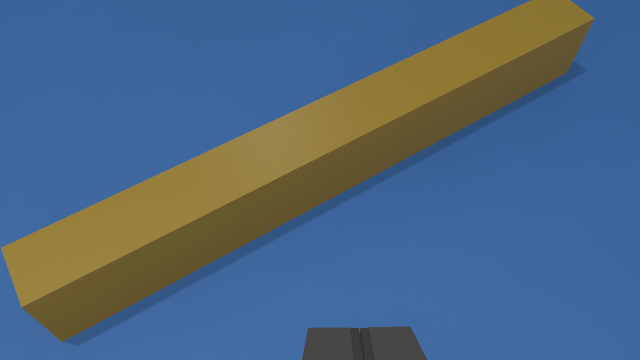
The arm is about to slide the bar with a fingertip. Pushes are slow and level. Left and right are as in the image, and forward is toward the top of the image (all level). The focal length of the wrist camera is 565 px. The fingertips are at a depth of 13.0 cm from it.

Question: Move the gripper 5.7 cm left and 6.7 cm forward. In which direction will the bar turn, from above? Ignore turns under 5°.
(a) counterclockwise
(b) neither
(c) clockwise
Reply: c

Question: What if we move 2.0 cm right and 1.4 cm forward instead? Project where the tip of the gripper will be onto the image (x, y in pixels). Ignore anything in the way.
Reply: (438, 295)
